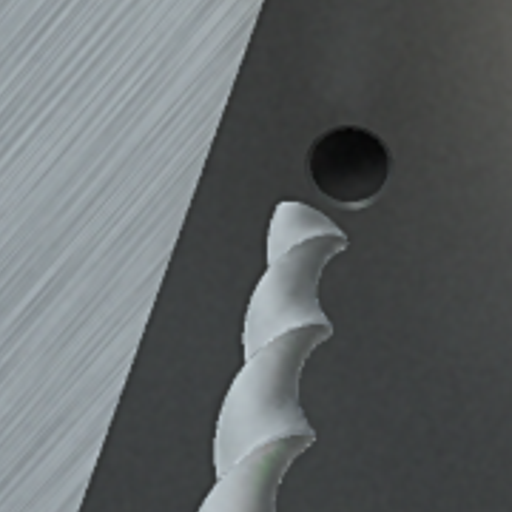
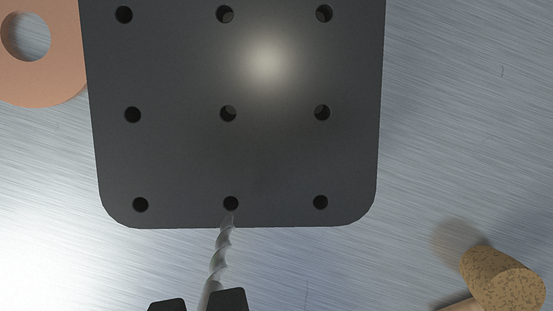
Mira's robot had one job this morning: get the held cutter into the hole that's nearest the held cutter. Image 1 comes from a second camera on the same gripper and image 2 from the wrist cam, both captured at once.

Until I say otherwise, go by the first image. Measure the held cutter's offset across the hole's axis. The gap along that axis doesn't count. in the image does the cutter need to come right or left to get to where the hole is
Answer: right

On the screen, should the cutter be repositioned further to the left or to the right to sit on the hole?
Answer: It should be repositioned further to the right.
